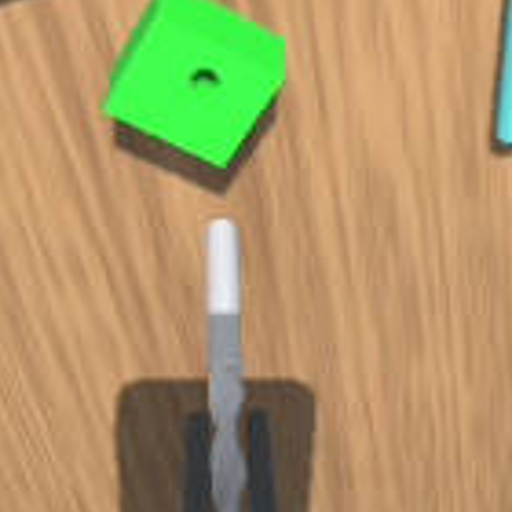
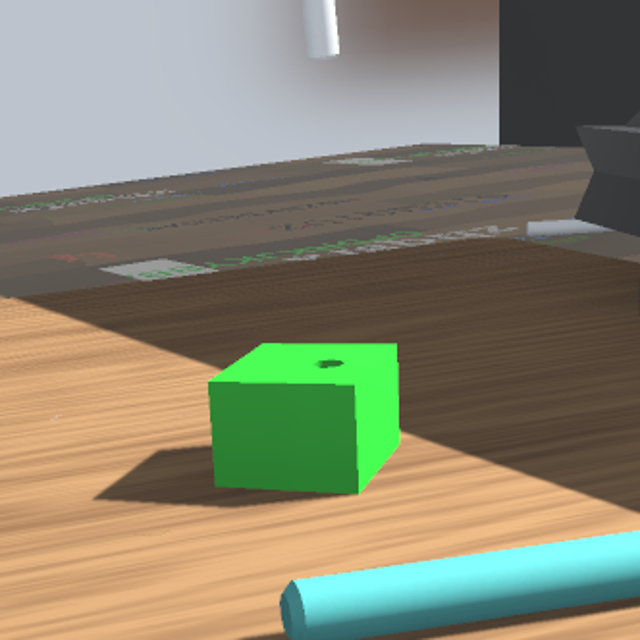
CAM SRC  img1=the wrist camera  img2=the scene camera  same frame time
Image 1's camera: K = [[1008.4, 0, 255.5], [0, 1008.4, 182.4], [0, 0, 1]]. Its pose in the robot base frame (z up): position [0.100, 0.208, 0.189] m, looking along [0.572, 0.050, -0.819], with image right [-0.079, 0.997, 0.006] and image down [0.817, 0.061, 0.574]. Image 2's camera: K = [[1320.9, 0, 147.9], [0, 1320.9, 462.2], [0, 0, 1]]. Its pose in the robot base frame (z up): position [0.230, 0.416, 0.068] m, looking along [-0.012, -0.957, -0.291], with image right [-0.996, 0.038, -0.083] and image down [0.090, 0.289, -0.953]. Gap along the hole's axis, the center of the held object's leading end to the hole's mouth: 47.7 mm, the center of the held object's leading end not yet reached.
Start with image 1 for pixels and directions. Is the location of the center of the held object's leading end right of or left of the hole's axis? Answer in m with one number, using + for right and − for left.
0.0042
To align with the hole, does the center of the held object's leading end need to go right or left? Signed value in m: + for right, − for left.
-0.0042
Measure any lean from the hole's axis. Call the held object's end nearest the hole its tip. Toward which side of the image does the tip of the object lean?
Left
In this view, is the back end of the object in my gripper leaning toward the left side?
No
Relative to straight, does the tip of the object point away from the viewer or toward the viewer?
toward
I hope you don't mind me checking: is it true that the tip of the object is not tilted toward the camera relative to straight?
No
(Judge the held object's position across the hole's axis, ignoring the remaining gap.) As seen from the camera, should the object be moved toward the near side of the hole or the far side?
far
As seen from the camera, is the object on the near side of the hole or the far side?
near
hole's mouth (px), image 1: [204, 81]
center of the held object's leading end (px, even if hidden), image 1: [220, 229]
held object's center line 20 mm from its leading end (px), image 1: [223, 325]
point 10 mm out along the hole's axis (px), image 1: [202, 107]
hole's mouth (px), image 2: [327, 363]
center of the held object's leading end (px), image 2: [323, 58]
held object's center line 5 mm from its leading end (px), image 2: [320, 24]
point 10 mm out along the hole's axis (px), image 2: [324, 303]
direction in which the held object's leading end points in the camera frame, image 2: [0.15, 0.93, 0.34]
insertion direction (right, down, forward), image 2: [0.08, 0.95, 0.29]
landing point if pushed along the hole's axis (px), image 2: [337, 368]
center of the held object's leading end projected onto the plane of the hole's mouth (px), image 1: [226, 78]
